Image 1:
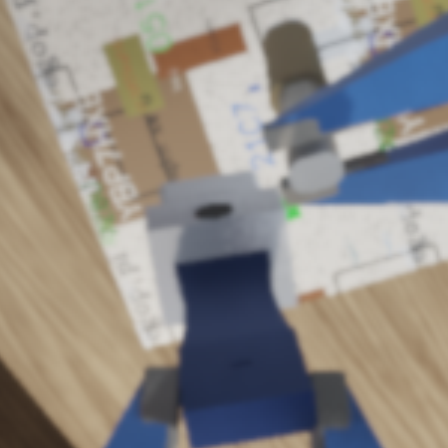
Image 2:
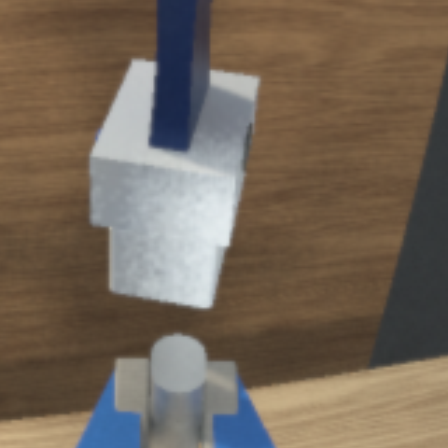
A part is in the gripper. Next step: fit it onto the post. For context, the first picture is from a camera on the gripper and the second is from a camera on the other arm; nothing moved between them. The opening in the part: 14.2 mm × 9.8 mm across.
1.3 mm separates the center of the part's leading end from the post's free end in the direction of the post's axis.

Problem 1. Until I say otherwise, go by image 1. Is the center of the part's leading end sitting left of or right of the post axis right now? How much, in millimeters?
24.6 mm left
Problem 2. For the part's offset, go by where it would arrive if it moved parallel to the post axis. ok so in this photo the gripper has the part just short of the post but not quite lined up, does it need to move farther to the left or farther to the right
farther to the right
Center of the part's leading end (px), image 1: [213, 211]
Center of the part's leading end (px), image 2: [172, 257]
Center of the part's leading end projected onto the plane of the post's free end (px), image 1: [213, 209]
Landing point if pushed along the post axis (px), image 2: [172, 263]
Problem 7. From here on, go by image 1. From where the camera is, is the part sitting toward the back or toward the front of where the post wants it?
back
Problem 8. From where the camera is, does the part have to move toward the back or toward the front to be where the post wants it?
front
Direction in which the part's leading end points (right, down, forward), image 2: [-0.06, 0.75, 0.66]
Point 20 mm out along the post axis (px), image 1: [323, 207]
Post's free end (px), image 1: [316, 173]
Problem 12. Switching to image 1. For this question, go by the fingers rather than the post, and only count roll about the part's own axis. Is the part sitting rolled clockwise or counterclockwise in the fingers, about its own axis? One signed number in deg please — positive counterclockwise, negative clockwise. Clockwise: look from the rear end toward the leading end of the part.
10
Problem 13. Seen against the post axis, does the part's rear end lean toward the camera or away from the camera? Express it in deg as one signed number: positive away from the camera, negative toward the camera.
-1
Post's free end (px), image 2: [178, 362]
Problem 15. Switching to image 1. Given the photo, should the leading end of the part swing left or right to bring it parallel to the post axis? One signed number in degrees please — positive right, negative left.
5
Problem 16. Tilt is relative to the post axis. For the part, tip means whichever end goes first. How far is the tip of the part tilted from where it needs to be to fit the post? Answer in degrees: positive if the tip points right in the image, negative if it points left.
-5°
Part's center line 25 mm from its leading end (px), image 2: [178, 147]
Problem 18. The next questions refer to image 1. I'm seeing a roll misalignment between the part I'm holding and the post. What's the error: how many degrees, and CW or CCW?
11° CW
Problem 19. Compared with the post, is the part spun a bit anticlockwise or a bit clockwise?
clockwise
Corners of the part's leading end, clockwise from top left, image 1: [159, 183], [255, 168], [265, 239], [171, 254]
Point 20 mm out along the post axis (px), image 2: [184, 267]
